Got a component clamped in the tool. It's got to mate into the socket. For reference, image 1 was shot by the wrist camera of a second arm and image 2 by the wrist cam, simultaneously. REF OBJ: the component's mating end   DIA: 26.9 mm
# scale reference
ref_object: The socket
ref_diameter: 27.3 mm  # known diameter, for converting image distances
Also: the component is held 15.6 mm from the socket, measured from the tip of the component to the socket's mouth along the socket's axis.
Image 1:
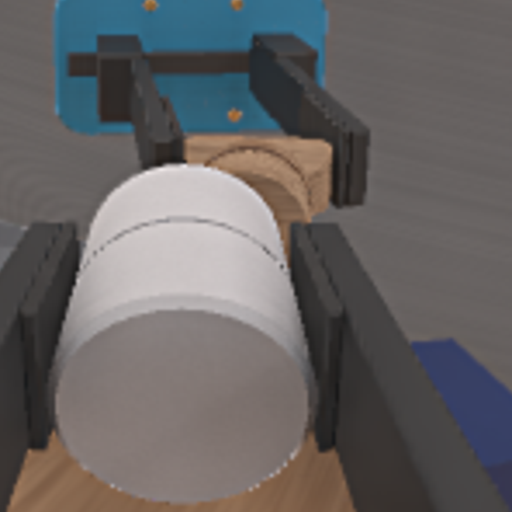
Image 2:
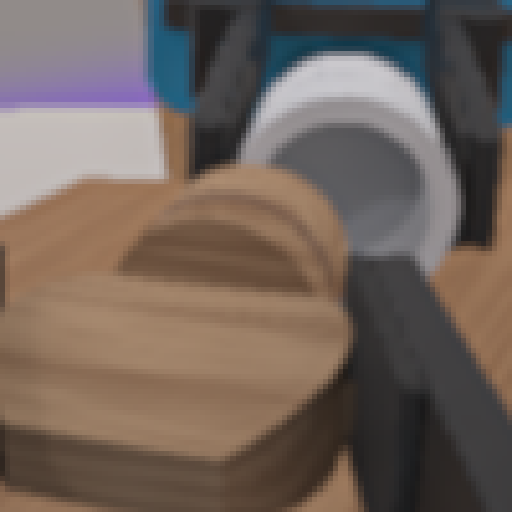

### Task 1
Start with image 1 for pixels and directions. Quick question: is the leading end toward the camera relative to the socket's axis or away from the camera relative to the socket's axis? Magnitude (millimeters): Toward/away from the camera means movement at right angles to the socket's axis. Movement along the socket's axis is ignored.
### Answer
away, 3.7 mm
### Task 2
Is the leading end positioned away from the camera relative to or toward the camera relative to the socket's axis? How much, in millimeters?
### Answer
away, 3.7 mm
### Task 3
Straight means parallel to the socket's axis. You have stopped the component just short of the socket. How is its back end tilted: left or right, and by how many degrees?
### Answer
Right, 7°
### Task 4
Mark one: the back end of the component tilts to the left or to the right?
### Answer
right
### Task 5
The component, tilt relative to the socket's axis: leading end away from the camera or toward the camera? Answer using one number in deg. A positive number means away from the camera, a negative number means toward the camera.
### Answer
-4
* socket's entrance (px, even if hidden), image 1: (184, 254)
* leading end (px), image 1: (244, 233)
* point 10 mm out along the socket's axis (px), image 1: (184, 232)
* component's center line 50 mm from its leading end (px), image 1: (257, 164)
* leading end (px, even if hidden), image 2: (255, 252)
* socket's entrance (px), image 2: (342, 208)
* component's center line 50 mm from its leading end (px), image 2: (150, 415)
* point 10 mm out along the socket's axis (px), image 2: (342, 226)
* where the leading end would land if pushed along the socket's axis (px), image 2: (263, 222)
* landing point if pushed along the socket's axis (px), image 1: (249, 268)
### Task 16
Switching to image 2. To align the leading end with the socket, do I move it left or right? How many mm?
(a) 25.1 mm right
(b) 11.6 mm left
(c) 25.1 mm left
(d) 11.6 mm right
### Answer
d
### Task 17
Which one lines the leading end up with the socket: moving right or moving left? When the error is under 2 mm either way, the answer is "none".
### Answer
right
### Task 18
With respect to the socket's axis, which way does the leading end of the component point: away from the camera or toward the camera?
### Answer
toward
